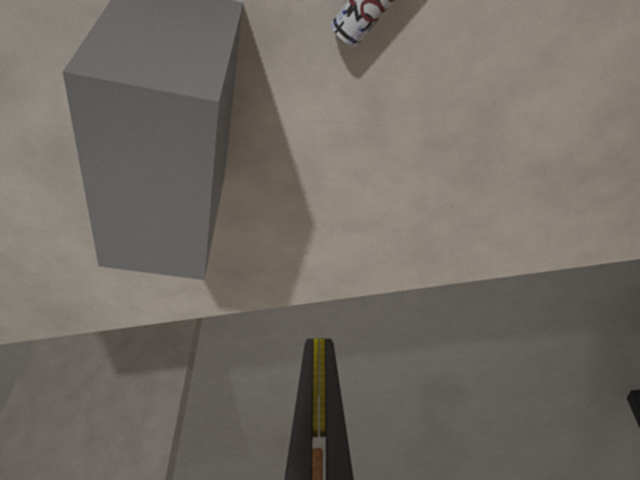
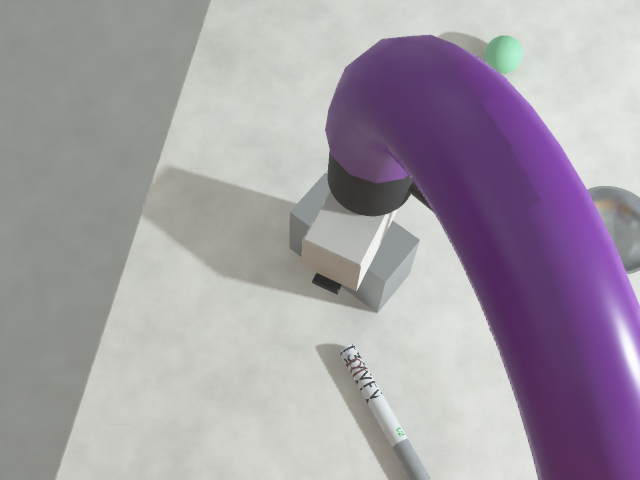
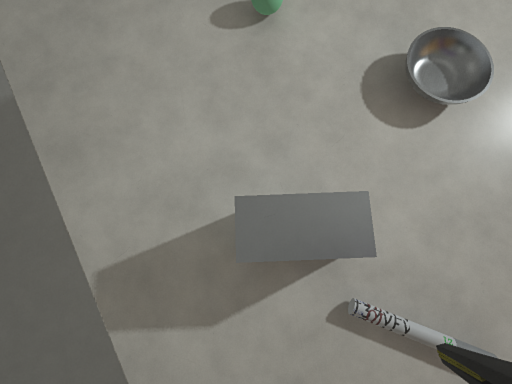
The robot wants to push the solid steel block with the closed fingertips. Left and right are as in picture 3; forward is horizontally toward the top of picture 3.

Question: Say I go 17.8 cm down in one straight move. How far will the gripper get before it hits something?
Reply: About 16.8 cm
